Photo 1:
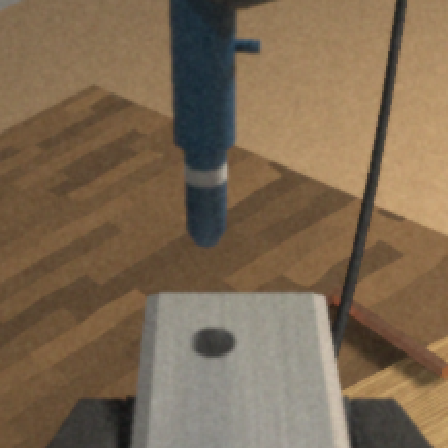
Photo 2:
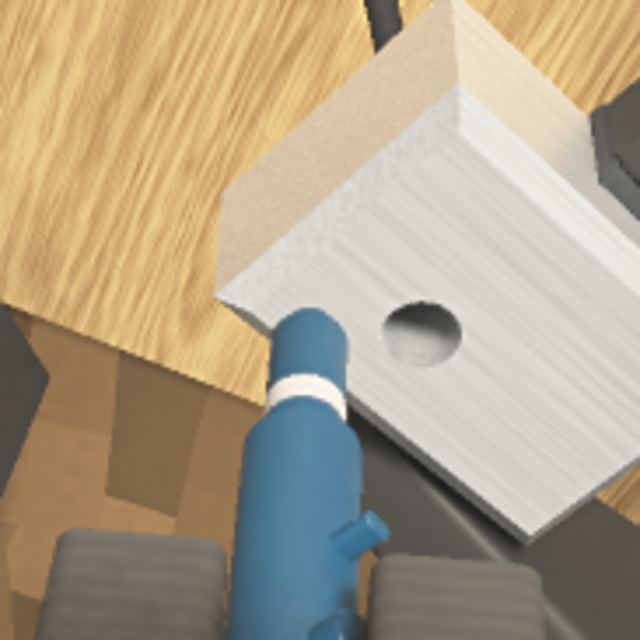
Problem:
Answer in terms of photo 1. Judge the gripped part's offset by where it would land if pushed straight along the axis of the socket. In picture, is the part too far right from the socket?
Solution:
No

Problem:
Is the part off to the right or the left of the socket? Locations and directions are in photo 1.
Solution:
It's off to the left.

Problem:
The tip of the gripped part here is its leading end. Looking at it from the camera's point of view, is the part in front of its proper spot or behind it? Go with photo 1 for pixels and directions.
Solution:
behind

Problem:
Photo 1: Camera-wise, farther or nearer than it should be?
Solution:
Farther

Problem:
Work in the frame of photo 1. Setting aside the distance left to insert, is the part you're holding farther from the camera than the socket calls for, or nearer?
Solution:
Farther
